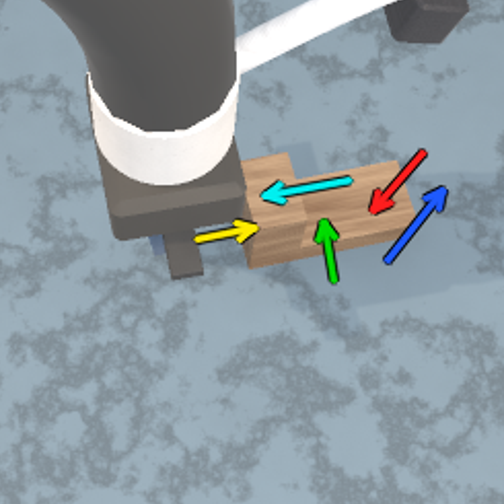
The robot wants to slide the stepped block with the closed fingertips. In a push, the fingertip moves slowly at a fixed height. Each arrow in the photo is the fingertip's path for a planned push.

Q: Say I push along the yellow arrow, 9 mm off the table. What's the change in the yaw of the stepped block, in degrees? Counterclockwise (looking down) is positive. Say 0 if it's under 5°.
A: 0
